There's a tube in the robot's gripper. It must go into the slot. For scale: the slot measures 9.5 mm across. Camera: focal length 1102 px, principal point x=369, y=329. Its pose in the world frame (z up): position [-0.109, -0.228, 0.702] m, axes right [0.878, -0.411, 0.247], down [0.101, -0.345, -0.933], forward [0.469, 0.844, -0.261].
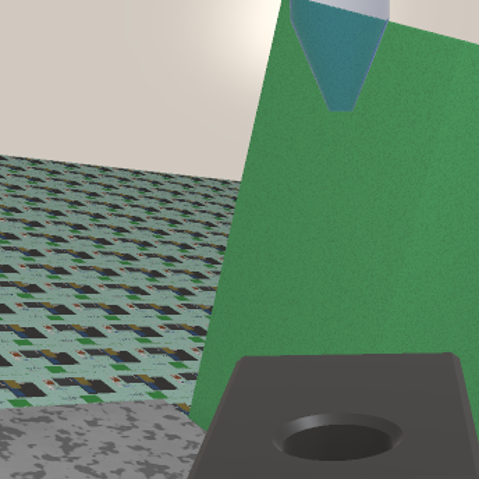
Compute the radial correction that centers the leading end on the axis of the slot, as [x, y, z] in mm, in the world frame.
[-7.3, -14.2, -0.2]
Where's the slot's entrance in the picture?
x=337, y=435
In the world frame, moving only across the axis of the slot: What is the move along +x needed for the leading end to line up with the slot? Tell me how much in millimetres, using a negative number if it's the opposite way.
-7
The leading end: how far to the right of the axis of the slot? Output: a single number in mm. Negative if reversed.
1
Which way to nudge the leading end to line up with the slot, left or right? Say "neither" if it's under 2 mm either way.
neither
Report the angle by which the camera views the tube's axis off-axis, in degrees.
88
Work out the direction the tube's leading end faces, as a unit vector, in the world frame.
[0.22, -0.14, -0.97]
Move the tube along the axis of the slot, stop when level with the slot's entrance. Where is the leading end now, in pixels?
x=348, y=376
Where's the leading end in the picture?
x=340, y=110
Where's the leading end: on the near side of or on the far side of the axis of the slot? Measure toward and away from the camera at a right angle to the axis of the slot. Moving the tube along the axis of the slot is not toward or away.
far side
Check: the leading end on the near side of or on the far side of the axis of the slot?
far side
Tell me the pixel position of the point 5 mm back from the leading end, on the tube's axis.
x=340, y=54
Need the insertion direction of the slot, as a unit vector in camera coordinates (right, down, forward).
[0.02, 0.96, 0.27]
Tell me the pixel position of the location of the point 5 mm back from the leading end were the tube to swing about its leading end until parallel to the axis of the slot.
x=339, y=54
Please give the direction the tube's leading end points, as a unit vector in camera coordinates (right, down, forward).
[0.01, 0.97, 0.24]
